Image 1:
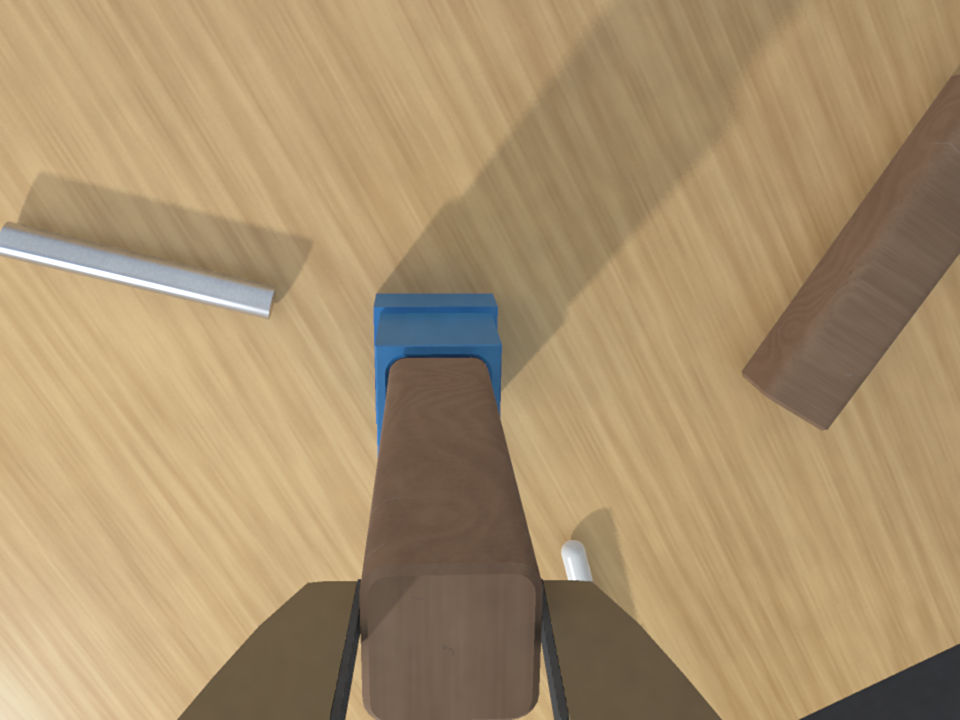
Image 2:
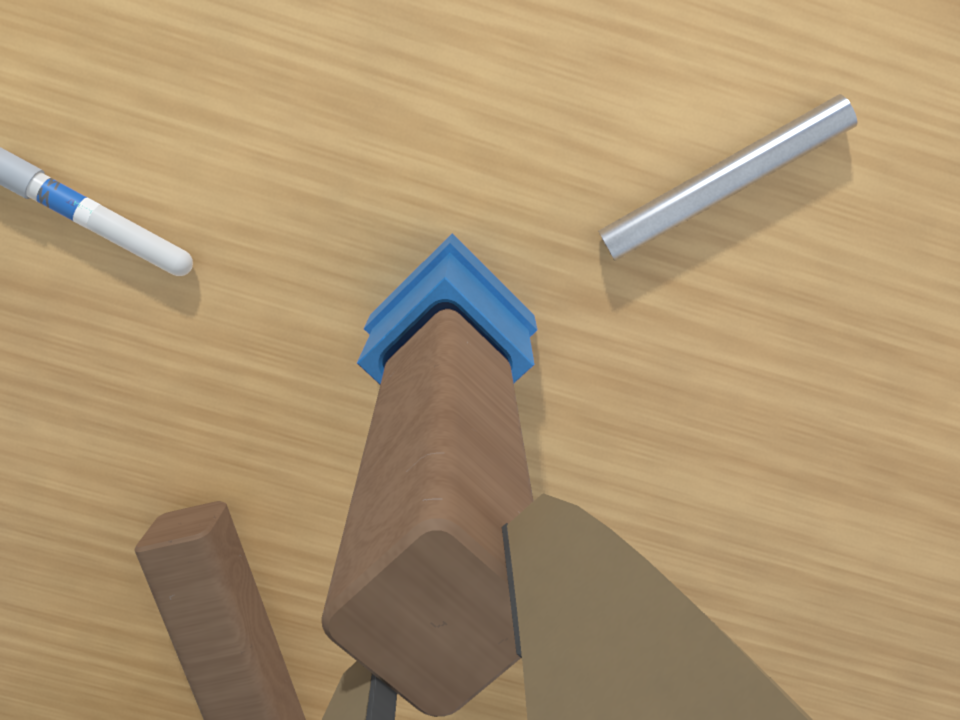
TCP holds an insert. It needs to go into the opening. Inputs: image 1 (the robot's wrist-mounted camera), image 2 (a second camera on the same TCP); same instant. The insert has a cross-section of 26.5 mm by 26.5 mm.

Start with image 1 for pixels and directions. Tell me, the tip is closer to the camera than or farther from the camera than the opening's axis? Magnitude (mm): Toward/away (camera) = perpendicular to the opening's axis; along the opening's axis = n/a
closer, 1.0 mm
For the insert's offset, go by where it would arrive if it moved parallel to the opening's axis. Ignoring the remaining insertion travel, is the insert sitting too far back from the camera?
No.
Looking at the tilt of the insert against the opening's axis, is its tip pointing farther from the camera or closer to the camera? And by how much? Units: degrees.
farther, 2°
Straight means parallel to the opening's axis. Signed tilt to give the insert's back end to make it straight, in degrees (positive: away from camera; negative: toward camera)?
+2°
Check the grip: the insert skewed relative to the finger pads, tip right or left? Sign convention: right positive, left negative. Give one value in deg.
-2
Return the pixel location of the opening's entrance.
[438, 404]
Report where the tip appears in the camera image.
[438, 403]
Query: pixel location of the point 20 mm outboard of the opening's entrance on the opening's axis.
[440, 432]
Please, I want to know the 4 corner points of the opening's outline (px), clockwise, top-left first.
[388, 358], [488, 357], [487, 449], [390, 451]
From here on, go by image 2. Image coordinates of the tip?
[447, 369]
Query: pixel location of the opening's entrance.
[445, 364]
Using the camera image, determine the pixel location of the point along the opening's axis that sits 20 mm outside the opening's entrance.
[441, 389]
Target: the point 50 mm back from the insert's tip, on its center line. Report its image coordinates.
[444, 445]
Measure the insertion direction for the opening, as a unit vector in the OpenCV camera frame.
[0.01, -0.30, 0.95]
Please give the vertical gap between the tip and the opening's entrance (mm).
2.0 mm
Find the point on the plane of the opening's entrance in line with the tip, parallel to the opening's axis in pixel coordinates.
[448, 367]
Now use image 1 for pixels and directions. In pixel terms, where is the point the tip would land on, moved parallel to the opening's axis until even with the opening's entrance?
[438, 401]
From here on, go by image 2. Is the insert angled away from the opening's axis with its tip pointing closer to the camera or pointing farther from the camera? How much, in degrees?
closer, 1°
